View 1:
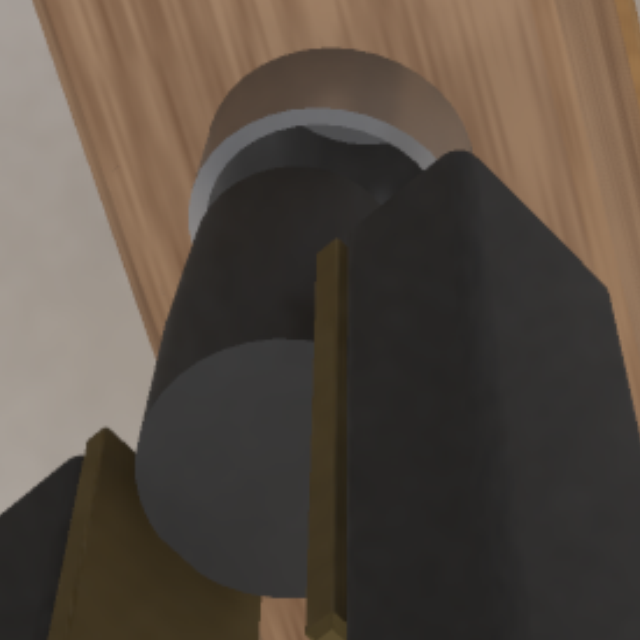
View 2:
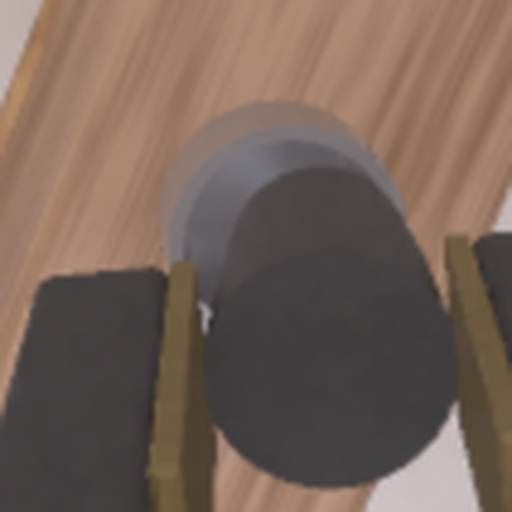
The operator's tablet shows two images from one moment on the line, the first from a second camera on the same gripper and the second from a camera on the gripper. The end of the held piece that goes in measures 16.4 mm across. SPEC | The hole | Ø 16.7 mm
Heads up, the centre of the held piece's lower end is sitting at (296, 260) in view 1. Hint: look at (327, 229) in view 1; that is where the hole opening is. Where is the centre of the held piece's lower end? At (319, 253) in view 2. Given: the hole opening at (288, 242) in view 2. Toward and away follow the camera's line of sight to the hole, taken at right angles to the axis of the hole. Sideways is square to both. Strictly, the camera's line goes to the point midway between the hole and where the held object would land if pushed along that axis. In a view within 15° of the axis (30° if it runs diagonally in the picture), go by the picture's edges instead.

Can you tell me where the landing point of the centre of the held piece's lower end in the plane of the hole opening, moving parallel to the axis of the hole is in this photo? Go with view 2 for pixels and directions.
(314, 244)

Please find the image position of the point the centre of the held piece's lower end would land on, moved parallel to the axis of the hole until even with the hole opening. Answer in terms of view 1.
(300, 240)

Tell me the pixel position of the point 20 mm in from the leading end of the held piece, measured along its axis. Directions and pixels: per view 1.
(288, 428)

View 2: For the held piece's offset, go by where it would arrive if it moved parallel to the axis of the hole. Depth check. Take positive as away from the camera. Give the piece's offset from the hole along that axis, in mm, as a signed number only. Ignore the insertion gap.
+1.2

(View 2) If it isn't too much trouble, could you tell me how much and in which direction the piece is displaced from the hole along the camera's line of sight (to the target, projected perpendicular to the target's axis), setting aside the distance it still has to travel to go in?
1.2 mm away from the camera

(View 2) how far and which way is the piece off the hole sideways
1.7 mm right

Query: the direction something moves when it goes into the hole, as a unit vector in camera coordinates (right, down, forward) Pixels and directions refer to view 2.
[-0.15, -0.27, 0.95]

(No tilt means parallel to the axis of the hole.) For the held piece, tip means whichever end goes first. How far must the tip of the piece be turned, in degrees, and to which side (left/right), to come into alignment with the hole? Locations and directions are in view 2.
8 degrees, left

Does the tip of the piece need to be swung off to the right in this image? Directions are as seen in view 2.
No.

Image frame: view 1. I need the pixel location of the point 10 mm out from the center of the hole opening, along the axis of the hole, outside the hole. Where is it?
(310, 317)

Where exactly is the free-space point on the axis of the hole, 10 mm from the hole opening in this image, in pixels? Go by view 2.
(309, 282)

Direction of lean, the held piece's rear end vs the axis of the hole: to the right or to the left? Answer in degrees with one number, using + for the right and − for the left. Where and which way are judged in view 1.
+5
